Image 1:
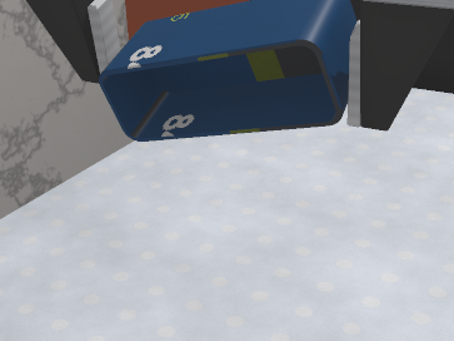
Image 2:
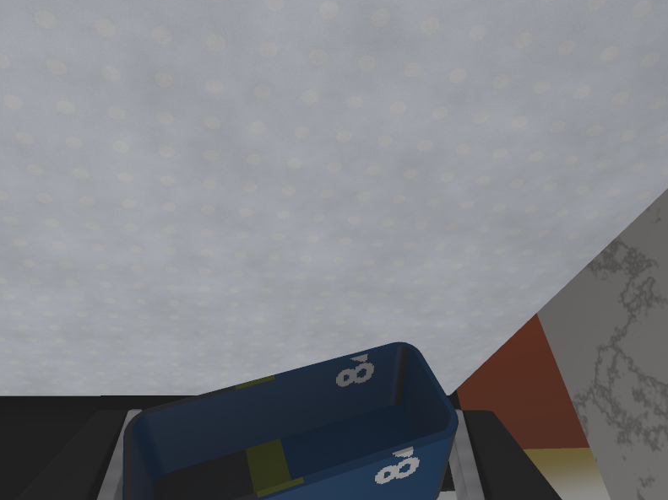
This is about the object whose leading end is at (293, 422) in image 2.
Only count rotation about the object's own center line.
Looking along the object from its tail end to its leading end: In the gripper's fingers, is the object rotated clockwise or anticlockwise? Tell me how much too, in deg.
Clockwise, 18°
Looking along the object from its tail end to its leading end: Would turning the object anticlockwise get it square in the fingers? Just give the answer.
Yes
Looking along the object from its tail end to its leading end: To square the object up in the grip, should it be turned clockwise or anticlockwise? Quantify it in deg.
Anticlockwise, 18°
